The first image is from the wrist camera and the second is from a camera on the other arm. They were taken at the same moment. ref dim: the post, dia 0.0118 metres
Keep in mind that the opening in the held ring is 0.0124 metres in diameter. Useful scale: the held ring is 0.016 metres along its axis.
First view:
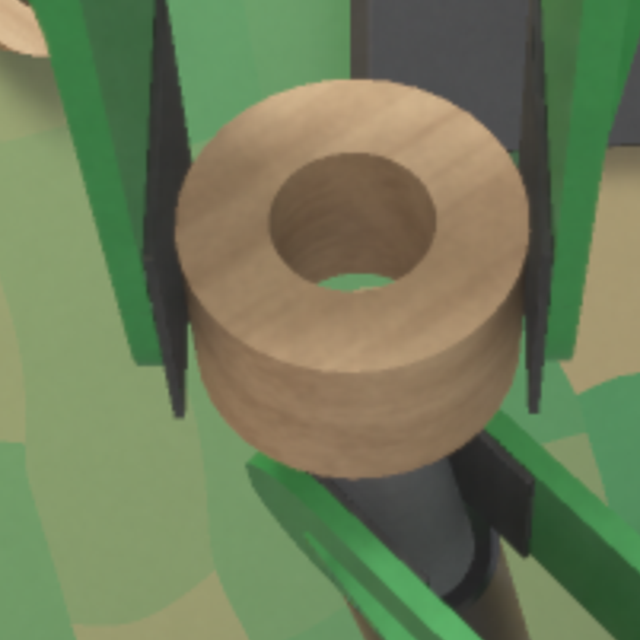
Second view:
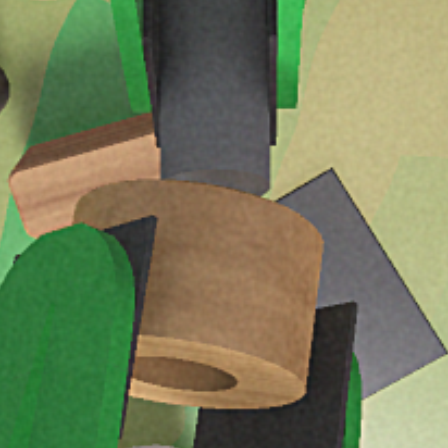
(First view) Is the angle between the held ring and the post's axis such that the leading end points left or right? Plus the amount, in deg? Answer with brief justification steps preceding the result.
Leading end at (358, 337)
10 mm back along its center line: (354, 266)
If it were straight, that would be at (334, 273)
The difference has a component of 21.5 px right
At about 13.13 px/mm, that's 21.5 / 13.13 = 1.6 mm
Its tail end leans asin(1.6 / 10) = 9° that way, so its leading end points left
=> left, 9°
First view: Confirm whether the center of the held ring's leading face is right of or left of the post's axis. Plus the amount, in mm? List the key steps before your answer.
Leading end at (358, 337), post at (345, 372)
Gap along the axis ≈ 4.8 mm
Pushed straight on, it lands at (369, 366)
Its miss has a component of 24.4 px right
Scale that way ≈ 12.13 px/mm
Offset = 24.4 / 12.13 = 2.0 mm
=> right, 2.0 mm
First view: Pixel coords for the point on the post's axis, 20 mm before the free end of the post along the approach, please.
(294, 244)
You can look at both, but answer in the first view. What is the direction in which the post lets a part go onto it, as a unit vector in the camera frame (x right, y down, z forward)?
[0.15, 0.37, 0.92]
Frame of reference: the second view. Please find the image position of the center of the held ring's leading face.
(199, 228)
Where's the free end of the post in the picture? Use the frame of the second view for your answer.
(215, 187)
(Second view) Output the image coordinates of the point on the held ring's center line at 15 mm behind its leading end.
(178, 366)
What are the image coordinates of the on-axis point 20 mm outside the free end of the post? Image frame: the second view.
(218, 372)
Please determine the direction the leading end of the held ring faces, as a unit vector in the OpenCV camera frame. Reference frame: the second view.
[0.13, -0.94, 0.32]
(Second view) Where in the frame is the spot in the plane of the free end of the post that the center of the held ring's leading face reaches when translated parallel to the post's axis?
(198, 184)
